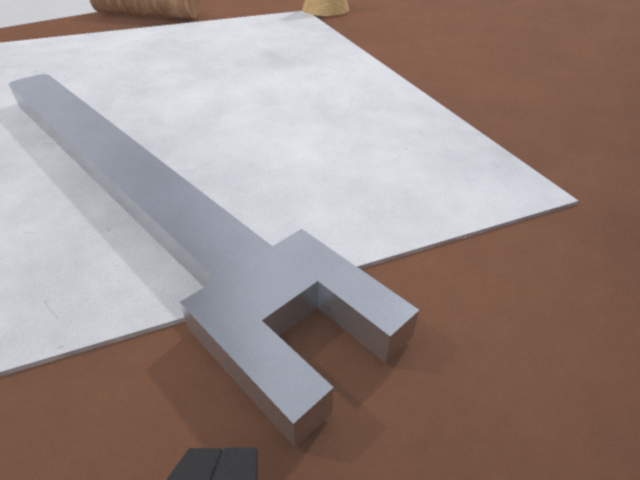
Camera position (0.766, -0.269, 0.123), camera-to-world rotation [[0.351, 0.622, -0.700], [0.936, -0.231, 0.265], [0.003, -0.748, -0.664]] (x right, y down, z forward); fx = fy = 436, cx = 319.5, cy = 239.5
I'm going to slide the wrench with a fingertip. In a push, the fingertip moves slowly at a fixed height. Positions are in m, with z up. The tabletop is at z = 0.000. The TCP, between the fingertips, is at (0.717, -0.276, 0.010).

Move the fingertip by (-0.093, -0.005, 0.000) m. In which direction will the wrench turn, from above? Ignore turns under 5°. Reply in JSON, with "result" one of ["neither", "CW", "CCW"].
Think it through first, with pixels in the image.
The push goes from (222, 465) to (164, 236).
In the image, it goes mostly up.
The center of mass is at (147, 189). Projected to the push's height, it's at (146, 183).
The push's line passes through the center of mass.
Pushing up, through the center of mass, slides it with almost no turn.
Answer: {"result": "neither"}
